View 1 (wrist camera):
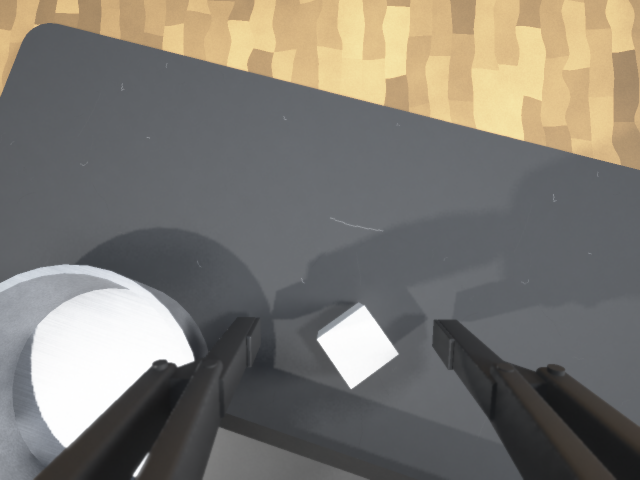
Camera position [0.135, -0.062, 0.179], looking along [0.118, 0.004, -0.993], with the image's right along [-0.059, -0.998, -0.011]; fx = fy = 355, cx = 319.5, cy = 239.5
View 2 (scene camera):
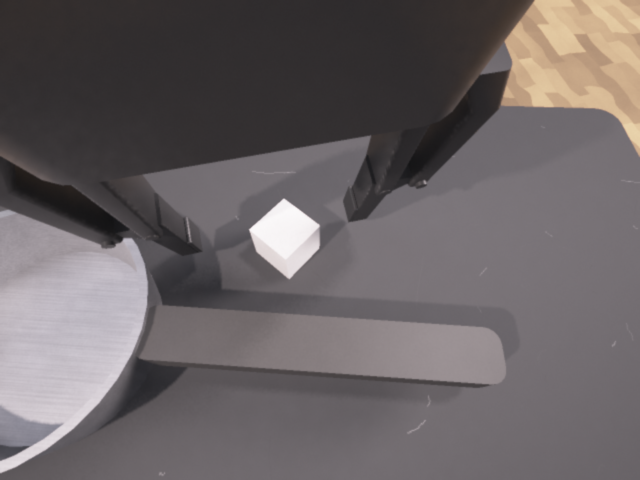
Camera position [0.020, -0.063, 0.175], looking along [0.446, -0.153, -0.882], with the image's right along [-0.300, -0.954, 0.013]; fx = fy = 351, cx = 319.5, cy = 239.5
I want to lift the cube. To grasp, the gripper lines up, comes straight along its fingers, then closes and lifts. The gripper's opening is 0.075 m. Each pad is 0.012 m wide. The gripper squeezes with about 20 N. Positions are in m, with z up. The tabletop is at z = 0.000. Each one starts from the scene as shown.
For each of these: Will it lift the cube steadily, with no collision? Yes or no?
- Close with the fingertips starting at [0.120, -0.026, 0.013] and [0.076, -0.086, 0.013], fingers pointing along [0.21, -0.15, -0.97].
No
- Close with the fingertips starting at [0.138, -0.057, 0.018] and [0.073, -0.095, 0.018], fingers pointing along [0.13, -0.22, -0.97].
Yes
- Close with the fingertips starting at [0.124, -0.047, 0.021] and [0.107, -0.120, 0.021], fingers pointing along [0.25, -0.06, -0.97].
No
